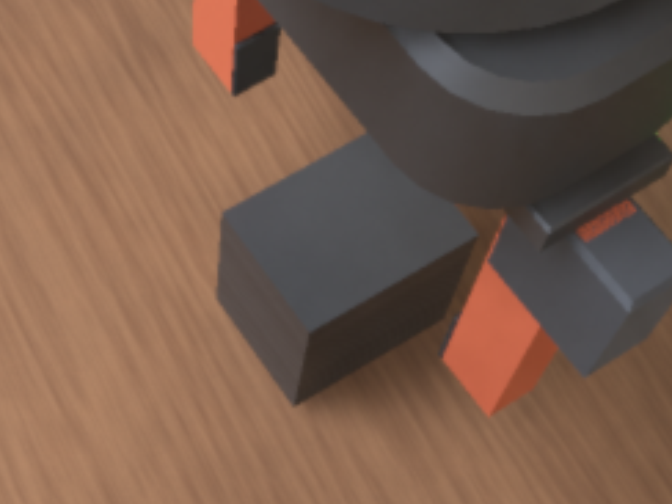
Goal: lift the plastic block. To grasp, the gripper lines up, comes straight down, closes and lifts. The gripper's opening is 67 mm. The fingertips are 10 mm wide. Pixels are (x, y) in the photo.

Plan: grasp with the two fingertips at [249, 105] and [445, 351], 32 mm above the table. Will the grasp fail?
No
